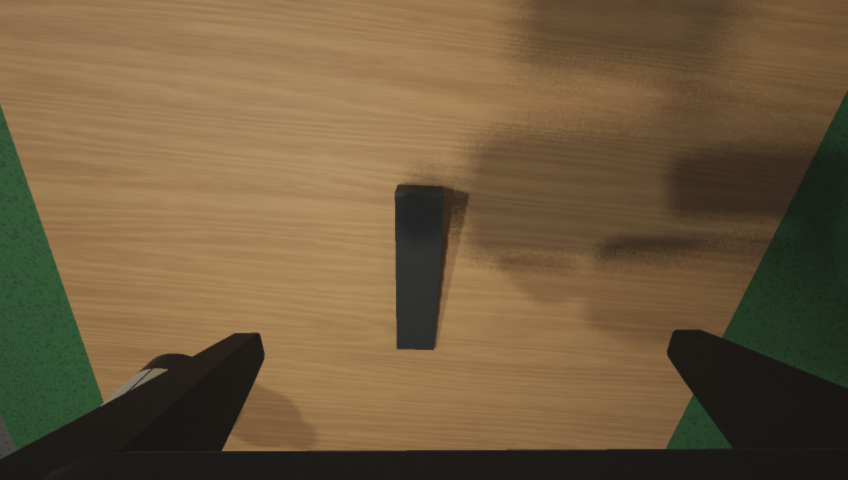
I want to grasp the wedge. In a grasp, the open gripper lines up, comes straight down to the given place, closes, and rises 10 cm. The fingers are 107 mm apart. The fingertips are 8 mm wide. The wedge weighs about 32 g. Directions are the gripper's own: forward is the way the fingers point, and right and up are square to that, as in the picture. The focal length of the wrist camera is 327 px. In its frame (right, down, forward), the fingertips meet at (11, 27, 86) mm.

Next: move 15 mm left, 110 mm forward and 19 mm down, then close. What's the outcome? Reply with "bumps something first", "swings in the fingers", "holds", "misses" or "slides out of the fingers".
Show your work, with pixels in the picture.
Open fingertips: (328, 249) and (507, 247)
Their height above the table: 9 mm
Way in: clear.
The fingers overlap it by 7 mm from their tips.
Width at the pads: 25 mm
Once gripped, the pads press on it head-on.
Weight: about 32 g
Center of mass: (417, 258), 7 mm horizontally from the middle of where it's gripped
The pads can hold that.
Answer: holds
